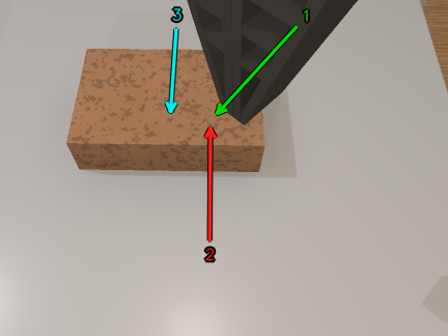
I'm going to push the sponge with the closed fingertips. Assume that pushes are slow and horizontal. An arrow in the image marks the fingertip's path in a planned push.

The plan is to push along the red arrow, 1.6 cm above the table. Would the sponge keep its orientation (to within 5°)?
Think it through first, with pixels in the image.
The push goes from (209, 240) to (210, 128).
In the image, it goes mostly up.
The center of mass is at (170, 108).
The push's line passes right of the center of mass.
Pushing up, right of the center of mass, turns it counterclockwise.
Answer: No
